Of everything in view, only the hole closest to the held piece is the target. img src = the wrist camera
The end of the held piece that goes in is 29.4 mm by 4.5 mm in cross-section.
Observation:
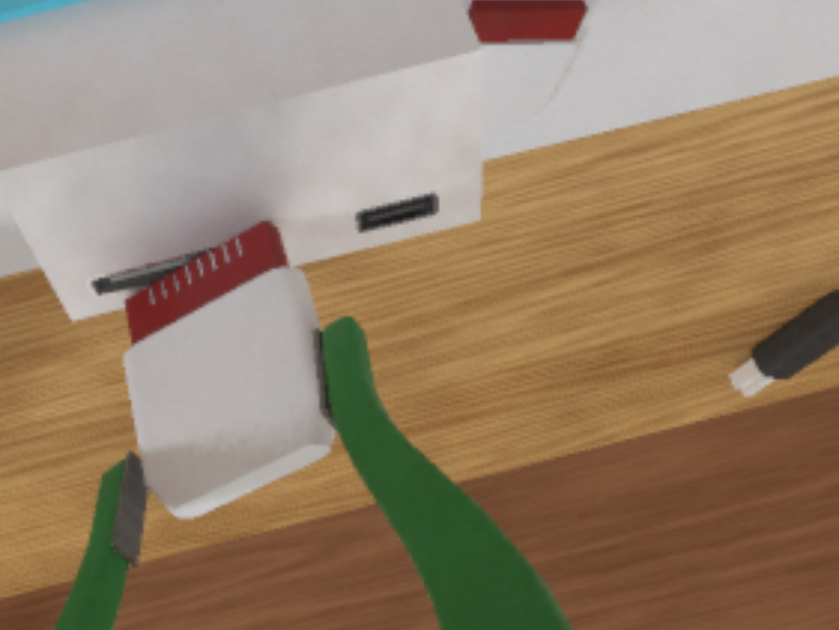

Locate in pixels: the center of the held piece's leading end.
(199, 265)
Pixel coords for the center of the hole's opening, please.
(180, 266)
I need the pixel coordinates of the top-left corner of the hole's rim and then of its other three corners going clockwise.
(89, 280), (265, 236), (269, 253), (97, 295)
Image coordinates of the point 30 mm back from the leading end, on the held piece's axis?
(237, 426)
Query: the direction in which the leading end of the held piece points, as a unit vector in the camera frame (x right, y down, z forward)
[-0.21, -0.81, 0.56]
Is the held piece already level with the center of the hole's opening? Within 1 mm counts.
Yes
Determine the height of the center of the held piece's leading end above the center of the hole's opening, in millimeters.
0.5 mm
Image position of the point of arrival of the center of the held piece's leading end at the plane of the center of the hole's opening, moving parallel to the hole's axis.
(199, 263)
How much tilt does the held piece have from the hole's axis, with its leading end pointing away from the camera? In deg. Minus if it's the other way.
-1
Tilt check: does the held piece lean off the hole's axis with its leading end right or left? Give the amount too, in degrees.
Left, 2°
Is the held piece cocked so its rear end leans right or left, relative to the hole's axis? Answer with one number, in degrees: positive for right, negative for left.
2
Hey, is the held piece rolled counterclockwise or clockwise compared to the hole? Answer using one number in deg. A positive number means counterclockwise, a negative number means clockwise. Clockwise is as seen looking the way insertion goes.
24
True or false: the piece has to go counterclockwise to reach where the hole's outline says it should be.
False.
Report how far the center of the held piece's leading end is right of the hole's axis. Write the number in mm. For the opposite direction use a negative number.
3.2
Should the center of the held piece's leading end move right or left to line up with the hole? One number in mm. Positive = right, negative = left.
-3.2
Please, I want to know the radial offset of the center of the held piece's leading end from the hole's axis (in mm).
3.2 mm
